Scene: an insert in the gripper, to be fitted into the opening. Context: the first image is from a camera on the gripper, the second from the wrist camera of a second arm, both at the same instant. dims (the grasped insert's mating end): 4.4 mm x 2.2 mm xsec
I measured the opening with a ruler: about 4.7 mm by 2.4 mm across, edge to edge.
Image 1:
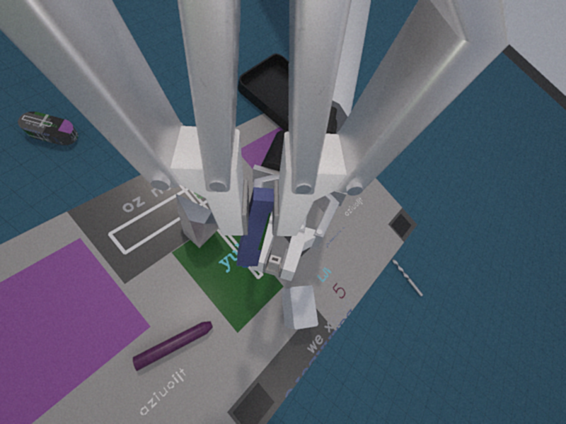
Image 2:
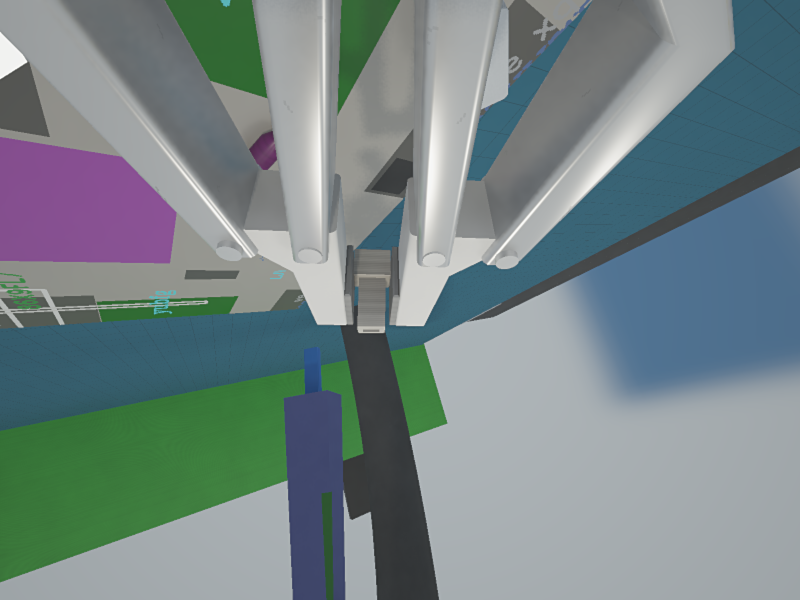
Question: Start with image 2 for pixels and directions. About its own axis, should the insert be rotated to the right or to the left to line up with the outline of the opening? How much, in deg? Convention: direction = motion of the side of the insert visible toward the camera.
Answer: Can't tell exactly from this view: probably between 10.0° left and 22.0° right. A closer look or another angle would help.

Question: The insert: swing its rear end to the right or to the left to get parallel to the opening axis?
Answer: Left

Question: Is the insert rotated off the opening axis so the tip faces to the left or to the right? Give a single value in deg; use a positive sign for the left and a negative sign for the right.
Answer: 6.3

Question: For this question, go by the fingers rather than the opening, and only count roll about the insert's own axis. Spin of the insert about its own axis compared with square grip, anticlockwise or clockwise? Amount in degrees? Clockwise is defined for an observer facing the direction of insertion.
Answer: Can't tell exactly from this view: probably between 24.0° clockwise and 7.0° anticlockwise. A closer look or another angle would help.

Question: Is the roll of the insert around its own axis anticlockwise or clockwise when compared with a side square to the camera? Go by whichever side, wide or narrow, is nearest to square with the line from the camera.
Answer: Anticlockwise

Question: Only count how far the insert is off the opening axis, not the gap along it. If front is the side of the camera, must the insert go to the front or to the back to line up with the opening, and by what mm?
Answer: To the front, 13 mm.

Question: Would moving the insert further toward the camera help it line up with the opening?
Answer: Yes

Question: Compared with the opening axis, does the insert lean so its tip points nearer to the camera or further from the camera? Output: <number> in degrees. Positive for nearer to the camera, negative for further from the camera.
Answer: -3.2

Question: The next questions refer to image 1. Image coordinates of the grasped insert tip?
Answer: (245, 265)

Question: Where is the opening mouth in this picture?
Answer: (275, 259)

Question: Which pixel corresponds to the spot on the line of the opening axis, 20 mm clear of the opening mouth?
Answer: (277, 248)

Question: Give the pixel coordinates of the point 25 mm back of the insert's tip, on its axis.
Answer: (249, 252)

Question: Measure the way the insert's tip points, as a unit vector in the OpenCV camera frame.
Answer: [-0.22, 0.50, 0.84]

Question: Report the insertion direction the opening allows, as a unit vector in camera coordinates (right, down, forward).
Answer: [-0.09, 0.50, 0.86]

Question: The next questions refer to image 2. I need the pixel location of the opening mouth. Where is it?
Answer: (371, 330)

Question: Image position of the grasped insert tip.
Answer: (312, 348)

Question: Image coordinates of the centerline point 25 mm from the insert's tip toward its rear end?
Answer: (314, 435)

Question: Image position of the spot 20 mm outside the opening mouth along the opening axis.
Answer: (369, 404)

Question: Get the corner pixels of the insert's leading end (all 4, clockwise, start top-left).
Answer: (303, 349), (317, 346), (320, 348), (307, 351)

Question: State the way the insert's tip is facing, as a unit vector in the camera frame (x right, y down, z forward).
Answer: [-0.13, -0.91, 0.39]

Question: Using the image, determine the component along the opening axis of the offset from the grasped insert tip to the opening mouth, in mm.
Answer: 3

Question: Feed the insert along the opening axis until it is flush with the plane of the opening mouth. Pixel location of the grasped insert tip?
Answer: (312, 340)

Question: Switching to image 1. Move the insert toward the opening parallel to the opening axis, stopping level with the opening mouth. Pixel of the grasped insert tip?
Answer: (245, 267)

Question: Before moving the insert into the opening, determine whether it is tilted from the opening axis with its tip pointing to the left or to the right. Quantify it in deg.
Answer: 7.0° left

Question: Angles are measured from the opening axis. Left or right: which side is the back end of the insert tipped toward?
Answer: Right

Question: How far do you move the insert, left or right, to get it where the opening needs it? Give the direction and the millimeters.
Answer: 20 mm right

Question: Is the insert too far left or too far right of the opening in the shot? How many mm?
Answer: Left, 20 mm
